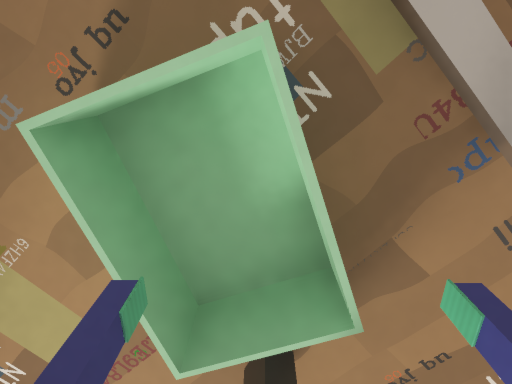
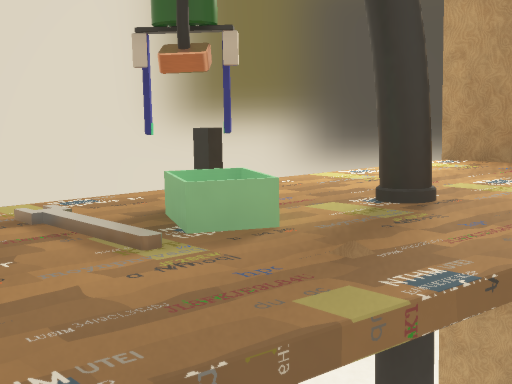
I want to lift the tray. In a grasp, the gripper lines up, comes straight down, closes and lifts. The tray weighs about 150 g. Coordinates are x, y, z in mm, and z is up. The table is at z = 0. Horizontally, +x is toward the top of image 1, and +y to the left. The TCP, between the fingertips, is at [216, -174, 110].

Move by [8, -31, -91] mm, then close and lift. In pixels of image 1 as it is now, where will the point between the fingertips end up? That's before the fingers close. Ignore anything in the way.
[332, 175]

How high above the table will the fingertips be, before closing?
19 mm

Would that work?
Yes
